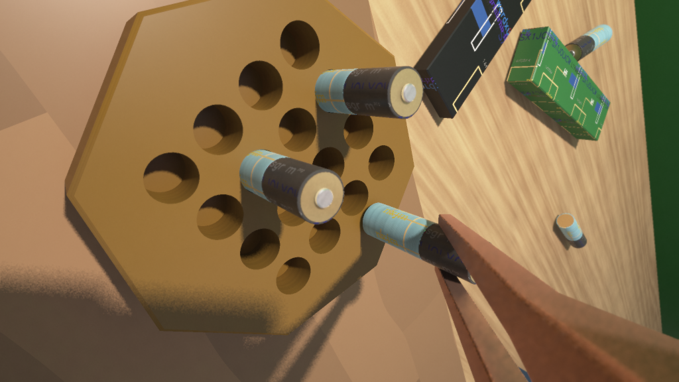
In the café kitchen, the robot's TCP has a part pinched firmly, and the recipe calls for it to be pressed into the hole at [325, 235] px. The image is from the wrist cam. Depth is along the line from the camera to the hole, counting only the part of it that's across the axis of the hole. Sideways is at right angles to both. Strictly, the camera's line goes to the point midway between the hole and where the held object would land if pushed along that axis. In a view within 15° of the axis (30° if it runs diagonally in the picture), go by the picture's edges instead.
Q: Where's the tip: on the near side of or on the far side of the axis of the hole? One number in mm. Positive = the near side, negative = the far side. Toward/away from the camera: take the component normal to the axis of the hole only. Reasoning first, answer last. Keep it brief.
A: Tip at (374, 218), hole at (325, 235)
Gap along the axis ≈ 1.5 mm
Pushed straight in, it lands at (372, 217)
Its miss has a component of 35.2 px to the far side
Scale that way ≈ 1.8 px/mm
Offset = 35.2 / 1.8 = 19.6 mm
So: -19.6

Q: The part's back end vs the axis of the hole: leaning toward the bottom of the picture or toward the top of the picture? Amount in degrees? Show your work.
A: Tip at (374, 218)
30 mm back along its center line: (431, 242)
If it were straight, that would be at (431, 242)
The difference has a component of 0.0 px toward the bottom of the picture
At about 2.8 px/mm, that's 0.0 / 2.8 = 0.0 mm
Its back end leans asin(0.0 / 30) = 0° that way
So: 0 deg

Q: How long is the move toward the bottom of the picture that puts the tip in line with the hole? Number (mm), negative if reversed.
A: 14.6
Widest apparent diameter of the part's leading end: 34 px
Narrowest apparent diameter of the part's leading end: 23 px
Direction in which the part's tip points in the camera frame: [-0.60, -0.22, 0.77]
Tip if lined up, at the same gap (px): (327, 236)
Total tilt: 0 deg
